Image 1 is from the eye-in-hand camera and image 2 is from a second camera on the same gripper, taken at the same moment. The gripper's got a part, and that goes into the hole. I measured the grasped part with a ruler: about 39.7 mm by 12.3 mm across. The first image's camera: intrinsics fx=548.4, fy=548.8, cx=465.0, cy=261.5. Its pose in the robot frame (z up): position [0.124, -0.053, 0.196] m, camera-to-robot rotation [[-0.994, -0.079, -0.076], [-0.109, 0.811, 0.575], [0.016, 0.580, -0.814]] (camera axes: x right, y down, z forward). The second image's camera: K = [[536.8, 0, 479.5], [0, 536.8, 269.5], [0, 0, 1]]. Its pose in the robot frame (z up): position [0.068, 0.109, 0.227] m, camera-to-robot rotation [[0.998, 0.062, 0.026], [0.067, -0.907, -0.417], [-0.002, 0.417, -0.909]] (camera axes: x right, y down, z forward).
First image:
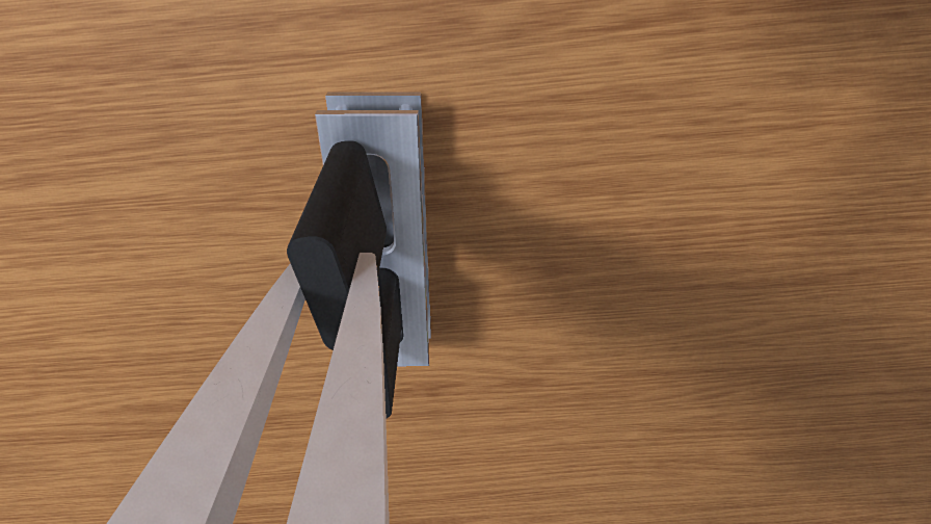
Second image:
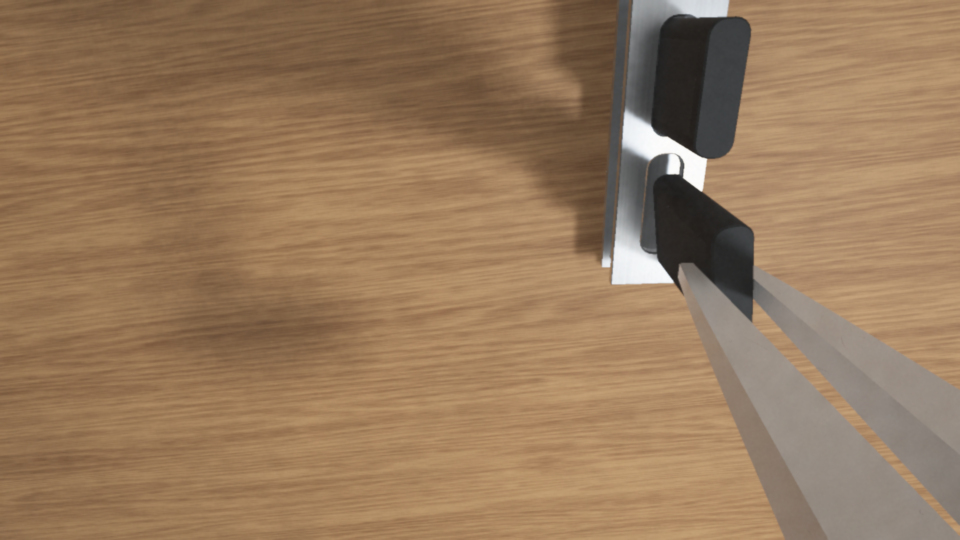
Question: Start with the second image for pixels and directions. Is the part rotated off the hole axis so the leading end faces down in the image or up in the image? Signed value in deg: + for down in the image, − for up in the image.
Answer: 0
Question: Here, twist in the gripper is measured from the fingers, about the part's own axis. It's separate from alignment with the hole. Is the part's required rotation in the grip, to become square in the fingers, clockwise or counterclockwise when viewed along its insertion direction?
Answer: Clockwise
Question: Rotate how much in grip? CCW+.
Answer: -9°
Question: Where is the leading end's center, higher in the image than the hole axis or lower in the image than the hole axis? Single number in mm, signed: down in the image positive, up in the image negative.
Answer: 6.4
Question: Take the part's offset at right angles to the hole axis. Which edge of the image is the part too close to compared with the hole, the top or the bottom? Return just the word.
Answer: bottom
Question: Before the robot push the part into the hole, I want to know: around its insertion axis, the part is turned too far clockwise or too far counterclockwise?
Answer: Too far counterclockwise
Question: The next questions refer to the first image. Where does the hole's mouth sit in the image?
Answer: (372, 207)
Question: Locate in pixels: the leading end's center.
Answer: (359, 192)
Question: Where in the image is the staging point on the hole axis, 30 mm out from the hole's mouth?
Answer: (361, 255)
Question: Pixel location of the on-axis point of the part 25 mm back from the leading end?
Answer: (348, 230)
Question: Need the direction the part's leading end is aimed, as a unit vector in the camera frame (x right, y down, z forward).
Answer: [-0.02, -0.58, 0.81]
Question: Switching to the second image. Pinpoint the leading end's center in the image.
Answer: (670, 221)
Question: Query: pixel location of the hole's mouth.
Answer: (661, 205)
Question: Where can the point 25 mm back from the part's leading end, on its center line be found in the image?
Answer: (692, 244)
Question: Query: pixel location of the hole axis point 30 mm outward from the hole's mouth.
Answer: (687, 232)
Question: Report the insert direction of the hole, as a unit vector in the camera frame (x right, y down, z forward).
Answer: [0.00, -0.42, 0.91]
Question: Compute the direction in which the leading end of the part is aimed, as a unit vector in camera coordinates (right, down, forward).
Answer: [0.00, -0.41, 0.91]
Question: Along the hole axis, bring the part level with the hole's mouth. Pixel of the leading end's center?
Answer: (669, 220)
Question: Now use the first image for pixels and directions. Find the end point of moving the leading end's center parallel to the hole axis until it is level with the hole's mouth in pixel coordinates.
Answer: (360, 191)
